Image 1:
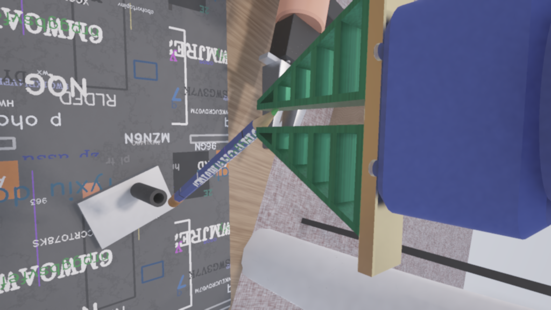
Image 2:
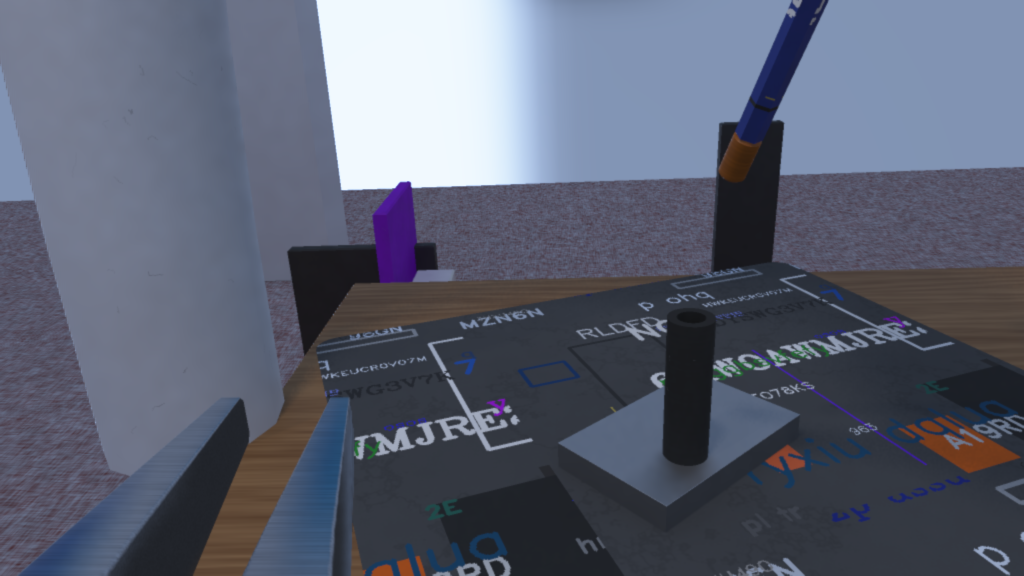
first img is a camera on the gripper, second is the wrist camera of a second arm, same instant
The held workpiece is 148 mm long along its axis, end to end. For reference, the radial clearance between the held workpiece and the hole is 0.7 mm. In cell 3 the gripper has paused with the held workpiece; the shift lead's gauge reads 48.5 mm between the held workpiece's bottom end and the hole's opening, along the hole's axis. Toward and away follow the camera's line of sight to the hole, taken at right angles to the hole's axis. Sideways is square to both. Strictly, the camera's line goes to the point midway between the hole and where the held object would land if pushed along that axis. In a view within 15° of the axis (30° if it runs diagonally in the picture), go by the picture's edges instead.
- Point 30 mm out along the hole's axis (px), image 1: (172, 203)
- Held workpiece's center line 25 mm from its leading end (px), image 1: (183, 192)

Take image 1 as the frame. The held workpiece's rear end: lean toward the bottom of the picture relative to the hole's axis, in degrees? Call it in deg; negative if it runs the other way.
-21.2
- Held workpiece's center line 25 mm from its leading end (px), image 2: (762, 105)
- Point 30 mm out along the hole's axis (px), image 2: (695, 232)
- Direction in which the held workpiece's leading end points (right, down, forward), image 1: [-0.55, 0.39, 0.74]
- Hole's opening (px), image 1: (158, 198)
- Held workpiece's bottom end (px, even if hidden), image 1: (172, 202)
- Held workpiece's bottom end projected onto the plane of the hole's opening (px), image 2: (721, 319)
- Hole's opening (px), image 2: (691, 317)

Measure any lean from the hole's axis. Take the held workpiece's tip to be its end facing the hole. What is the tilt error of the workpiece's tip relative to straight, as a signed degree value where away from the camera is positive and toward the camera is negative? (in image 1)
+16.2°
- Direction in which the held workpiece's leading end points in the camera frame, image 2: [-0.16, 0.70, 0.70]
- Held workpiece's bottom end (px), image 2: (730, 176)
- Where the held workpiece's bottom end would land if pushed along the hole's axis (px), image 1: (149, 193)

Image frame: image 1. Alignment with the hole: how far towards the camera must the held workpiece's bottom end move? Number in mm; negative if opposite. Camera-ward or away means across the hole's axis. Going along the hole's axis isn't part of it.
-10

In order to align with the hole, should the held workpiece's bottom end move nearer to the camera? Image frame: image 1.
No

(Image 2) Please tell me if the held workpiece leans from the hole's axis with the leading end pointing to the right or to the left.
Left

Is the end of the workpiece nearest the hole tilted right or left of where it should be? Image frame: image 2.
left
